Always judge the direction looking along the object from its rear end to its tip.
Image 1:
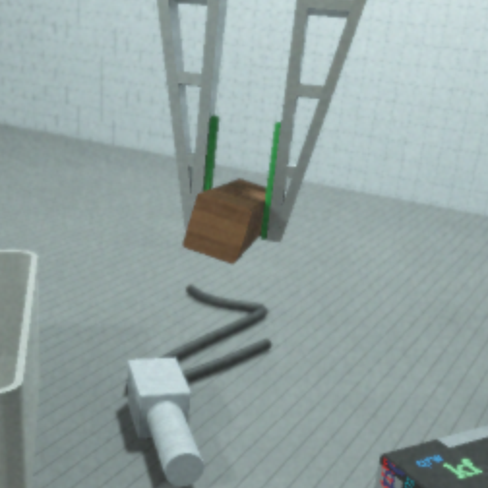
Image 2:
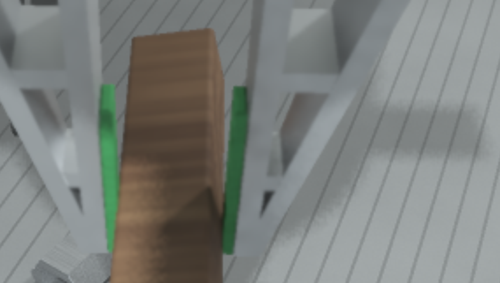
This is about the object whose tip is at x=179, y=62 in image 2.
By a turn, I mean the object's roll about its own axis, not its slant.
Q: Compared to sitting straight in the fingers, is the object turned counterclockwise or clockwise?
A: Counterclockwise
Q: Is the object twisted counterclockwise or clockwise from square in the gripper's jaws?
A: Counterclockwise
